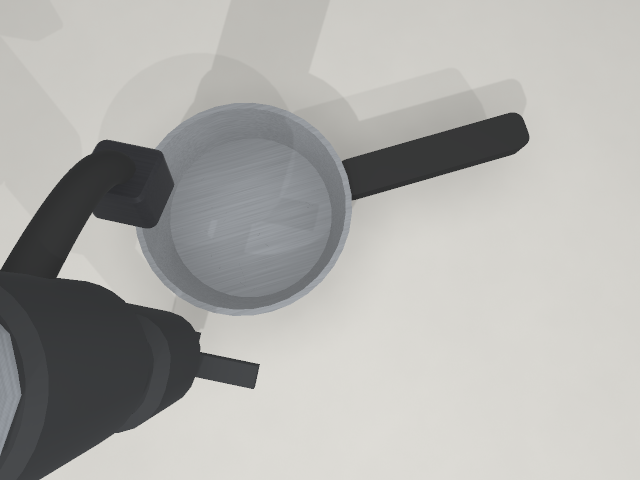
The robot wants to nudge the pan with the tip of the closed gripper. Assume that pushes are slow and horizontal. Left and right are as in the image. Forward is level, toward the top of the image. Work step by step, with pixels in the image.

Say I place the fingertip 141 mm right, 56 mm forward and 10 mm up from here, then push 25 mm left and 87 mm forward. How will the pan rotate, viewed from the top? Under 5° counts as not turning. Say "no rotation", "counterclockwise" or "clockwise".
Center of mass: [265, 208]
Path: [417, 243] to [371, 101]
Looking along the push, its line passes 80 mm right of the center of mass.
Pushing on the right turns it counterclockwise.
Answer: counterclockwise
